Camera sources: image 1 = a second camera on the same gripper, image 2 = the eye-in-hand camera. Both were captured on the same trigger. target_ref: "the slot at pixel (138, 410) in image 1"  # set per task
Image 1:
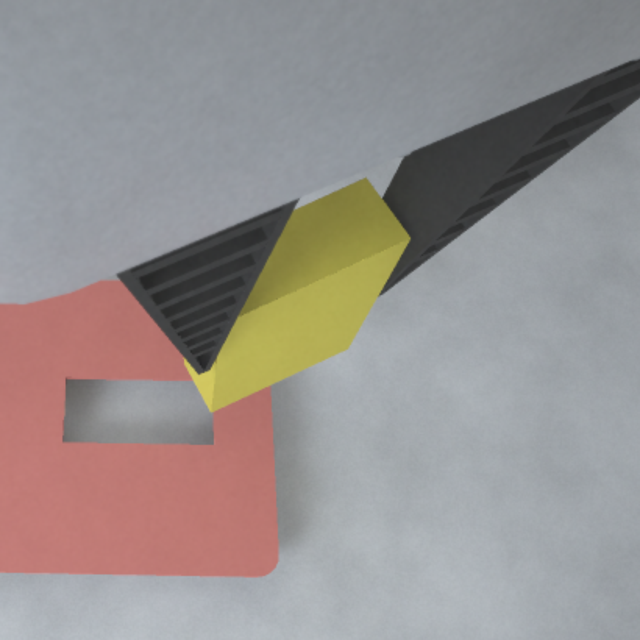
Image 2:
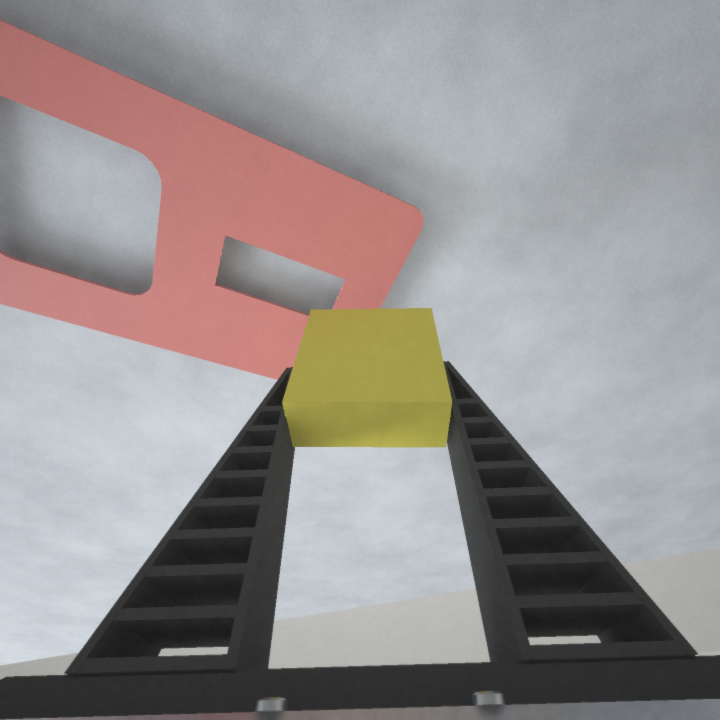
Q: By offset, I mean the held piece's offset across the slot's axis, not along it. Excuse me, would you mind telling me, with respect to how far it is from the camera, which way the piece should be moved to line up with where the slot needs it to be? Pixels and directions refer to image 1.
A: Nearer the camera
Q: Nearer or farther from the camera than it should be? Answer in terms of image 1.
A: farther
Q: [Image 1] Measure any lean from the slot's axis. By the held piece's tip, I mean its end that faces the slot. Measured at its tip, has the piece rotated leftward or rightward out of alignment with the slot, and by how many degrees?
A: Rightward, 5°
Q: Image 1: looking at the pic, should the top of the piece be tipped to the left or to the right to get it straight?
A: right
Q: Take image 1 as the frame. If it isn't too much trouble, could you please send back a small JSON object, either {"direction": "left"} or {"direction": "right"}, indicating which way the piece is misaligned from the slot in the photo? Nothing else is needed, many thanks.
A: {"direction": "right"}
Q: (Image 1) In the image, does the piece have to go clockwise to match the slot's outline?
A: Yes.
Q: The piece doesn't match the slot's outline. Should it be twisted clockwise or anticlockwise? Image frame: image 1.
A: clockwise
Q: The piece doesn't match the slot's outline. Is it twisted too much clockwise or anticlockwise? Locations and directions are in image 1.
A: anticlockwise
